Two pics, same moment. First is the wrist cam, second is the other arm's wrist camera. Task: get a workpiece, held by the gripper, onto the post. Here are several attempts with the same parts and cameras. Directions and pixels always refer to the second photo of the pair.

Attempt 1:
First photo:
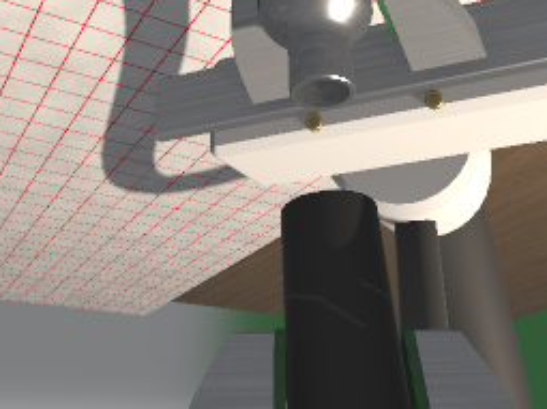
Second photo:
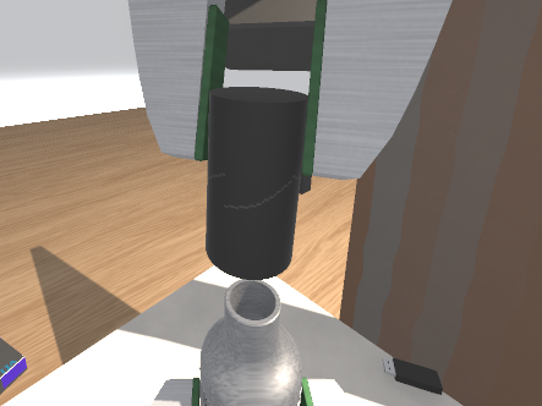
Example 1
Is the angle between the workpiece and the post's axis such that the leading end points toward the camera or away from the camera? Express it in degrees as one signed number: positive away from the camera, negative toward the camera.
-1.6

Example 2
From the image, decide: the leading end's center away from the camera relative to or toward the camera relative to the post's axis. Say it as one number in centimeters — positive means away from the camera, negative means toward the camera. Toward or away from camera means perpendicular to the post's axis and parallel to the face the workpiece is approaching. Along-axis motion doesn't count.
-0.53
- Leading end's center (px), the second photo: (248, 248)

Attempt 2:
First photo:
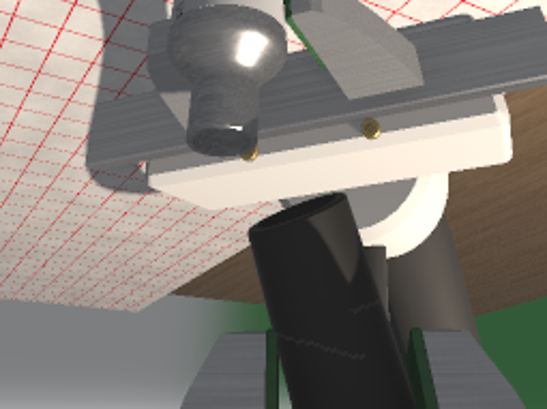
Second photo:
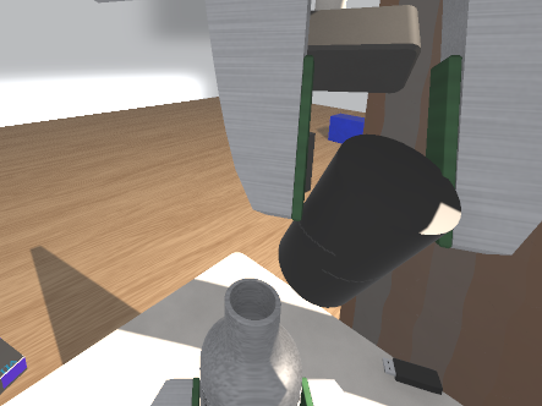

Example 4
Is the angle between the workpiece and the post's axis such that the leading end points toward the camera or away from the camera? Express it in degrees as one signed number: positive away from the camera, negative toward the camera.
24.9
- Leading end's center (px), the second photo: (316, 262)
